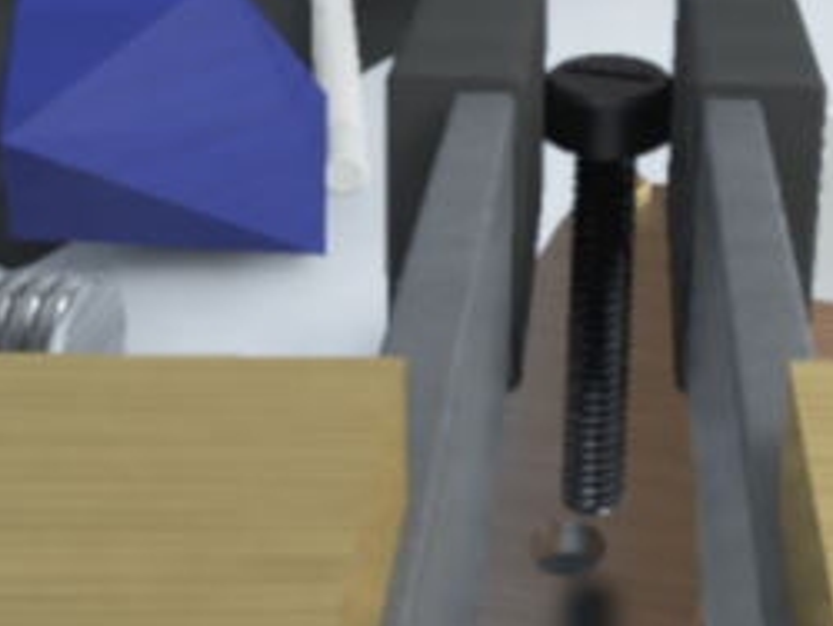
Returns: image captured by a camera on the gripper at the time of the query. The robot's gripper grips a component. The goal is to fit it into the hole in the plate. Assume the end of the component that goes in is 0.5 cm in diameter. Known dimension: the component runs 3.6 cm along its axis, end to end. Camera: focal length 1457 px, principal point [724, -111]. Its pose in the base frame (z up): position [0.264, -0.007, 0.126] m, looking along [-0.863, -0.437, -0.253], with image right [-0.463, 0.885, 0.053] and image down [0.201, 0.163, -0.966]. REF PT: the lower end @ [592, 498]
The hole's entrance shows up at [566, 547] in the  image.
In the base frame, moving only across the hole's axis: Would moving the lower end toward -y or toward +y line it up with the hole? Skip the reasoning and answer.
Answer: -y
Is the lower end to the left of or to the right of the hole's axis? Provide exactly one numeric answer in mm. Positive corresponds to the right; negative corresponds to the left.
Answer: 1.9
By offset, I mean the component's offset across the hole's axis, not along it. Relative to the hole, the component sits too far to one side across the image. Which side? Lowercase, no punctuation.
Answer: right
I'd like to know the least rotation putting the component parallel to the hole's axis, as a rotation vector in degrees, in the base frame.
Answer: [0, 0, 0]
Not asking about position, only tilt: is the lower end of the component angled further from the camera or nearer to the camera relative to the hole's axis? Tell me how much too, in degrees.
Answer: 0 degrees
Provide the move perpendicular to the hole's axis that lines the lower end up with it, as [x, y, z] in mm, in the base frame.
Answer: [0.9, -1.7, 0.0]
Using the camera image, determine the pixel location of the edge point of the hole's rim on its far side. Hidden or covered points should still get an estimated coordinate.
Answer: [567, 520]
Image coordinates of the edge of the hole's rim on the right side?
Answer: [606, 546]
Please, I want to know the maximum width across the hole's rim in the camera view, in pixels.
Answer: 81 px
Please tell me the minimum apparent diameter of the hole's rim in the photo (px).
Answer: 55 px
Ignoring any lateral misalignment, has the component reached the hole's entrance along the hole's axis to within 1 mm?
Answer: no
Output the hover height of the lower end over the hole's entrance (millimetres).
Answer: 4.7 mm
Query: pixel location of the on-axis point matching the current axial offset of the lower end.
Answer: [567, 496]
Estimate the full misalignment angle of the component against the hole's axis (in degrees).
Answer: 0 degrees
